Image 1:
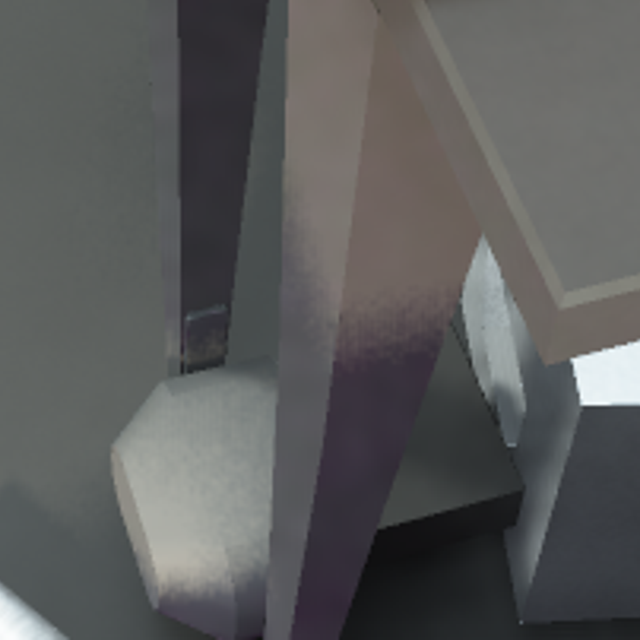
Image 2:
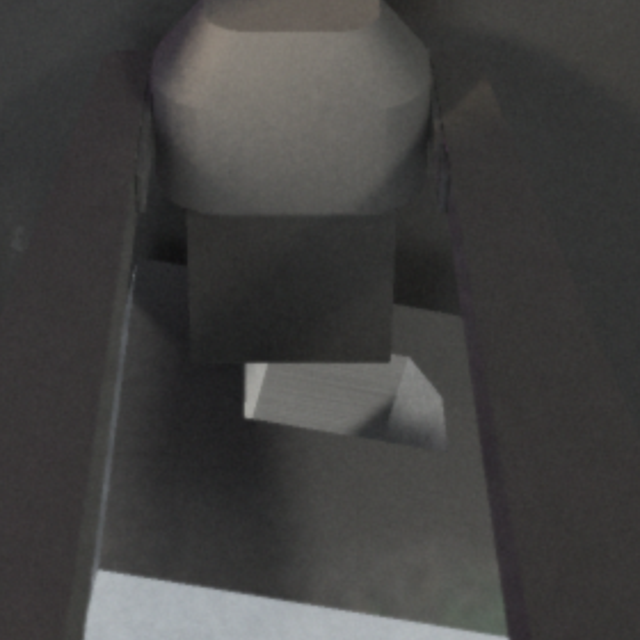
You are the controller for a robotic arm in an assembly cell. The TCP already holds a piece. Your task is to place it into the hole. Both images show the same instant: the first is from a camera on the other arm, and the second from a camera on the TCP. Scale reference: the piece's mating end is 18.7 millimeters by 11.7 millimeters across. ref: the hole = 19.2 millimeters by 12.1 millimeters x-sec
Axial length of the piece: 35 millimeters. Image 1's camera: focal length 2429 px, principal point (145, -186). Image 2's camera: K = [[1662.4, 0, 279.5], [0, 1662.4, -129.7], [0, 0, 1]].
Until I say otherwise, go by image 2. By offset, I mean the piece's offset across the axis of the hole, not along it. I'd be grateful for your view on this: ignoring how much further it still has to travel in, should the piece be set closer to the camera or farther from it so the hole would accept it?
closer
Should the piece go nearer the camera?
Yes
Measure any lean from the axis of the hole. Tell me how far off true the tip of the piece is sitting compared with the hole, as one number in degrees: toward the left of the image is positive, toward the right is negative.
-13°
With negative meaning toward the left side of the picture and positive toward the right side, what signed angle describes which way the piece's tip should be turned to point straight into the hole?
-13°
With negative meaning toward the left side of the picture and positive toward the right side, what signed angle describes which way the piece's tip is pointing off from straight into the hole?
+13°
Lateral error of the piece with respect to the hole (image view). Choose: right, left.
Left
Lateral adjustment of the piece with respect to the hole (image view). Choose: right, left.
Right
